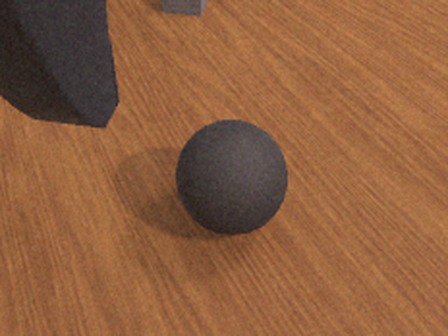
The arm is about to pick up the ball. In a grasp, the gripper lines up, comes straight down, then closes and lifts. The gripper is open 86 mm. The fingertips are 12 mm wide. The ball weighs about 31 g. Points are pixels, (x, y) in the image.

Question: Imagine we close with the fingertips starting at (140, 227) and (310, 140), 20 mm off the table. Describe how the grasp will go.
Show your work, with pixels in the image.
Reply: Way in: clear.
The fingers overlap it by 26 mm from their tips.
Width at the pads: 46 mm
Once gripped, the pads press on it head-on.
Weight: about 31 g
Center of mass: (231, 176), 0 mm horizontally from the middle of where it's gripped
The pads can hold that.
Answer: It's held firmly, and lifts cleanly.
